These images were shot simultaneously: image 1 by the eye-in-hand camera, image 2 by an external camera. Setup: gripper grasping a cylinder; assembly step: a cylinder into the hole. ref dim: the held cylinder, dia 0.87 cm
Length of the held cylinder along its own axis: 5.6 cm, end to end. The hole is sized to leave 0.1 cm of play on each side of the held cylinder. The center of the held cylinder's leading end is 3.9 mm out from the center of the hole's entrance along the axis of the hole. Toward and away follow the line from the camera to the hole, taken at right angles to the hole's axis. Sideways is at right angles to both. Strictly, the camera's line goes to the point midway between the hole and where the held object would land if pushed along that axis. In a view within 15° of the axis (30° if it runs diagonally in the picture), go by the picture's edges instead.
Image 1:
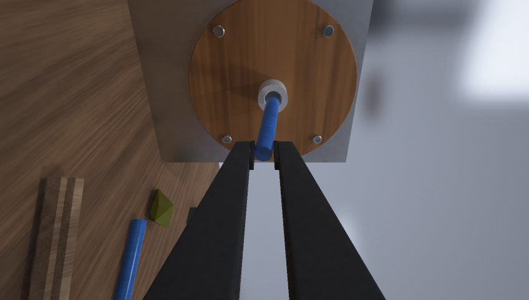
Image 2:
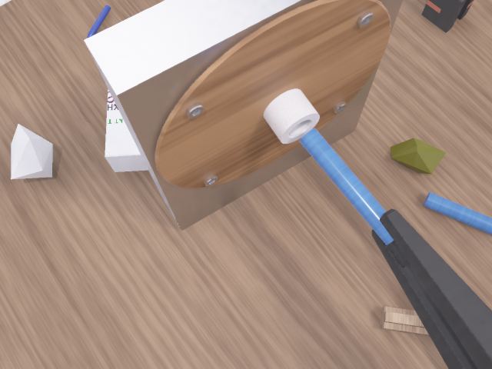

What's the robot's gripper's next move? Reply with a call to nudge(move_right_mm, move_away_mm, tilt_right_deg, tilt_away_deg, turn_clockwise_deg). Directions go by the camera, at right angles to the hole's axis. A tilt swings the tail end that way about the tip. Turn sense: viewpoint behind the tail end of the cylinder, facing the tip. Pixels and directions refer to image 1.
nudge(0.3, -1.0, 7, -6, 0)
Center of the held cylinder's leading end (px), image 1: [272, 103]
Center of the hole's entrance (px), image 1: [272, 99]
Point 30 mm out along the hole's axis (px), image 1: [274, 116]
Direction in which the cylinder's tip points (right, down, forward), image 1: [0.11, -0.57, 0.82]
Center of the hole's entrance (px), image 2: [300, 128]
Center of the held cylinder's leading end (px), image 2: [307, 134]
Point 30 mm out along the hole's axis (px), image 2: [340, 184]
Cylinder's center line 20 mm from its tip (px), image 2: [337, 170]
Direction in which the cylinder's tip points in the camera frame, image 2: [-0.61, -0.77, 0.20]
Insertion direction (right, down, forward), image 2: [-0.52, -0.79, 0.32]
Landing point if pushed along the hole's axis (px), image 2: [302, 128]
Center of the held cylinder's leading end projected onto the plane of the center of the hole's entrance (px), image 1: [272, 101]
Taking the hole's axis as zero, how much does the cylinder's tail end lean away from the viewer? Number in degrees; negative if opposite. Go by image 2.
8.0
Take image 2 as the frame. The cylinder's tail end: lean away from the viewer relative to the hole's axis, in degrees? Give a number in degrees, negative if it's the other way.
8.0
